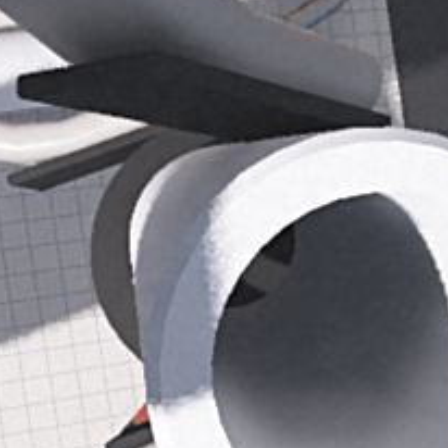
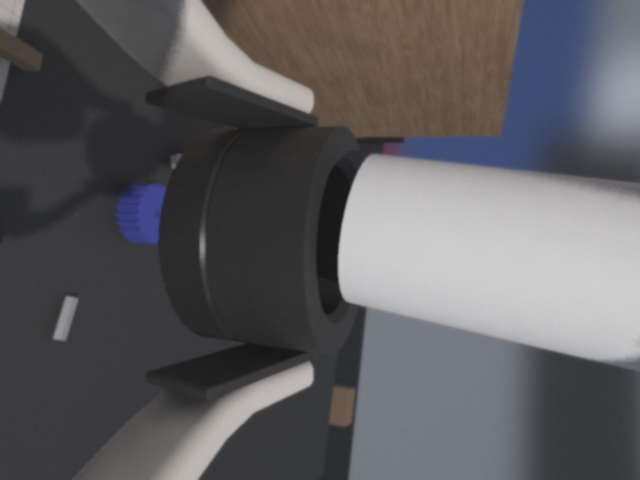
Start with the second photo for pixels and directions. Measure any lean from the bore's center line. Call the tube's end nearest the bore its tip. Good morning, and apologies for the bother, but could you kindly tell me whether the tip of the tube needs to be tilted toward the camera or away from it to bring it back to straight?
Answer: Toward

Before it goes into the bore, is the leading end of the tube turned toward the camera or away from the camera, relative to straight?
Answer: away

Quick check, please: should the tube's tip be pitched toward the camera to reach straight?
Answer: Yes

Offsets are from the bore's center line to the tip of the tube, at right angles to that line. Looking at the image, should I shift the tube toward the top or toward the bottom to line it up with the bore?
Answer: Shift it toward the bottom of the image.

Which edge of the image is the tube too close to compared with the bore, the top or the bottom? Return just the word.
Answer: top

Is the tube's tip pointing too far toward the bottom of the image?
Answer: No

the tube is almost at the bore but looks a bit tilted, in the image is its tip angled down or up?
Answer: its tip is angled up.

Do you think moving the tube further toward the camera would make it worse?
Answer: Yes

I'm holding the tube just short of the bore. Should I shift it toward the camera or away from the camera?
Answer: I should shift it away from the camera.

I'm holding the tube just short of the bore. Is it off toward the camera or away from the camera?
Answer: It's off toward the camera.
